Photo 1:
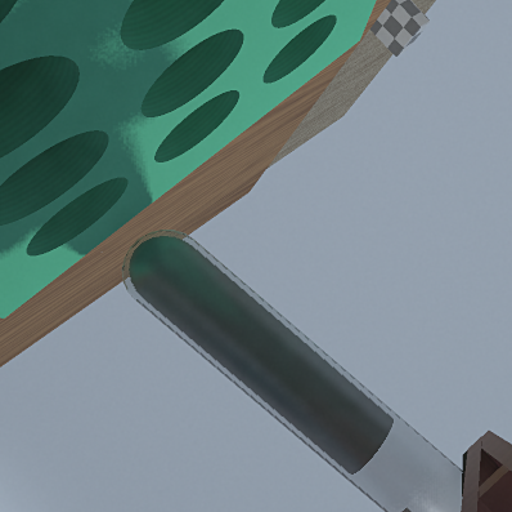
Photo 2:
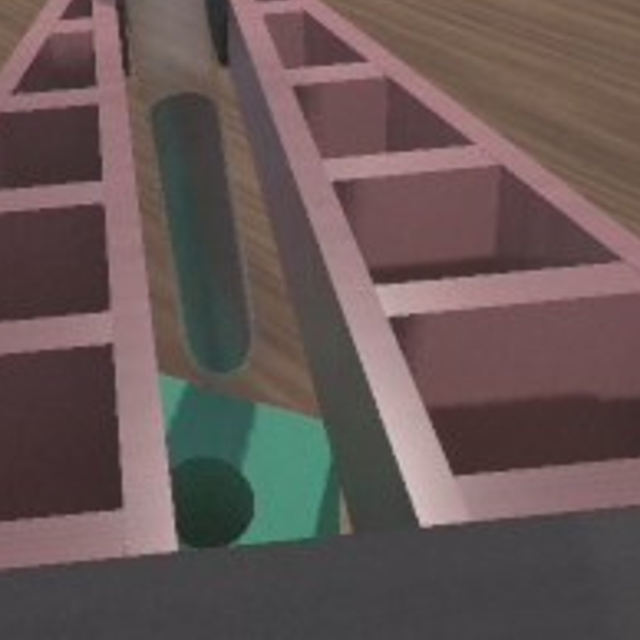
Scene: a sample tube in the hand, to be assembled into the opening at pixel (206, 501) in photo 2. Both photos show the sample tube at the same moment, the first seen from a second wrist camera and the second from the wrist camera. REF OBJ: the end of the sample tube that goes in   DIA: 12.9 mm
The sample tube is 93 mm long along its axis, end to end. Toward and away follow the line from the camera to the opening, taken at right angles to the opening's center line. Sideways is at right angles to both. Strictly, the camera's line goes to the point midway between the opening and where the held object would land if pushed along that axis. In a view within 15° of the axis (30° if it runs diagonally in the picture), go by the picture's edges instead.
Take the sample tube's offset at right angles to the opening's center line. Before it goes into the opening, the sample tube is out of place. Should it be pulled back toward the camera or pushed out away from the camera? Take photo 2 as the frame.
Pulled back
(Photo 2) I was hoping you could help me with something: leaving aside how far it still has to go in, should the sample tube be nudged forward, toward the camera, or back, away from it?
forward
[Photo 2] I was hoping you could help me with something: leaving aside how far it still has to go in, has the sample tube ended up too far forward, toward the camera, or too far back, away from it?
back
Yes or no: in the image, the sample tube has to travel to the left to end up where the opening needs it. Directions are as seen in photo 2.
Yes
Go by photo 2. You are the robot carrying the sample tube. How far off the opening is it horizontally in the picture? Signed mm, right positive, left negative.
+4 mm
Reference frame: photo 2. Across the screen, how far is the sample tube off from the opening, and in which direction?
4 mm to the right
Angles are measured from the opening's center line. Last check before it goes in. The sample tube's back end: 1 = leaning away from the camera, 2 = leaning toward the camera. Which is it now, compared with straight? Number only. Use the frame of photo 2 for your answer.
1
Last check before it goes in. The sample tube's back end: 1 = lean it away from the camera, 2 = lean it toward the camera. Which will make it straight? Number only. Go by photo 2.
2
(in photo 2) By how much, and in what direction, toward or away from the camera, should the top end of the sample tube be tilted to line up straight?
4° toward the camera
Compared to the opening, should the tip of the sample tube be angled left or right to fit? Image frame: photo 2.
Left.
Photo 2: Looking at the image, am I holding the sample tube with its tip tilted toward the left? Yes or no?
No
